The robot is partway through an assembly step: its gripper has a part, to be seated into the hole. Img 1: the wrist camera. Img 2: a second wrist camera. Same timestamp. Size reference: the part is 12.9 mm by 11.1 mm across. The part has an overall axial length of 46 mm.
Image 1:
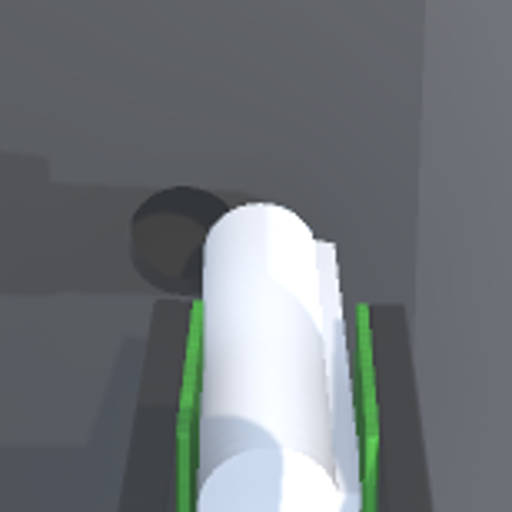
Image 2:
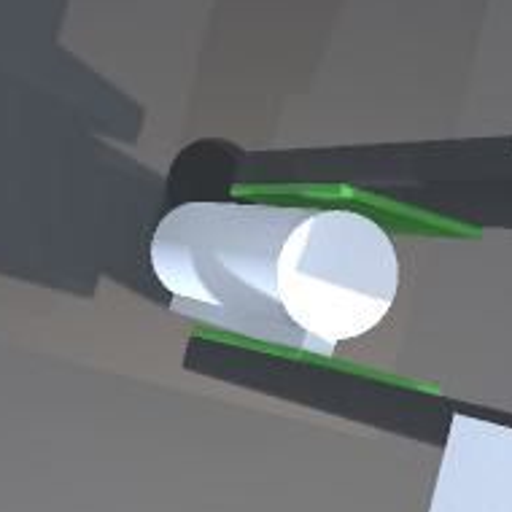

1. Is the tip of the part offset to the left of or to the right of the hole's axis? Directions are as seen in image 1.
Right

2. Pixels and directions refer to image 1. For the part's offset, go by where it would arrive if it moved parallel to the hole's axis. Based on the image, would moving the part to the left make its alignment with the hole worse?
No

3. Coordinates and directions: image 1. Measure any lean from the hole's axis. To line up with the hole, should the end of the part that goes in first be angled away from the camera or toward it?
away

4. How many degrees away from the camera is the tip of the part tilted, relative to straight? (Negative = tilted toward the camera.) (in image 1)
-6°

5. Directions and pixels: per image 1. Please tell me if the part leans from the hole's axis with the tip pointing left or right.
Left

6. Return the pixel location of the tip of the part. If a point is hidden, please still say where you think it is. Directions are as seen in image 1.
(259, 254)

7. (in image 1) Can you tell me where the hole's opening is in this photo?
(184, 241)

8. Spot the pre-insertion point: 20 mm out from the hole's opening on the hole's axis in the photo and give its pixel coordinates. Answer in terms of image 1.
(172, 311)

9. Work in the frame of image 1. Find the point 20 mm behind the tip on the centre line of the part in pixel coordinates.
(263, 349)

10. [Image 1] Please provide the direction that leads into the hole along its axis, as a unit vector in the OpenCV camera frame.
[0.02, -0.26, 0.97]

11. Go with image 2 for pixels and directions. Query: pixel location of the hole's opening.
(213, 187)

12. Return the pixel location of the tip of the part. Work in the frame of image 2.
(199, 250)

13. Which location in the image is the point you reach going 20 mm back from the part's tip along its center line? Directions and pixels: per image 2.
(250, 259)

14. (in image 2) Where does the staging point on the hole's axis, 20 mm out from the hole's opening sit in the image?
(286, 189)

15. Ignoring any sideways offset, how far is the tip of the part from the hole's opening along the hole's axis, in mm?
2.2 mm

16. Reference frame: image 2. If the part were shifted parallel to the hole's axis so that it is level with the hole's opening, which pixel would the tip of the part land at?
(191, 249)

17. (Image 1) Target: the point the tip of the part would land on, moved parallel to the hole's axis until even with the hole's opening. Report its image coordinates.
(260, 247)

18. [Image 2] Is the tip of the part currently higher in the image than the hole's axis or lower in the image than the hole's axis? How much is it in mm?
7.3 mm lower
